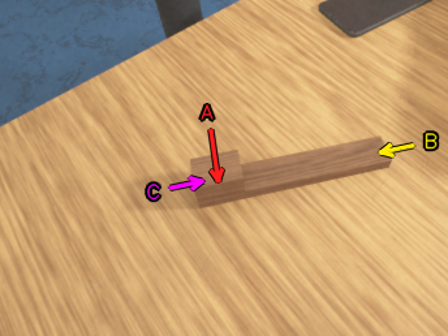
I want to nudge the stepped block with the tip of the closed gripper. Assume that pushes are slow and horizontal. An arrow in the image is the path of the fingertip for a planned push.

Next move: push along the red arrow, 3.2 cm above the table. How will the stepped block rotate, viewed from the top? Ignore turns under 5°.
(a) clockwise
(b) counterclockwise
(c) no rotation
b
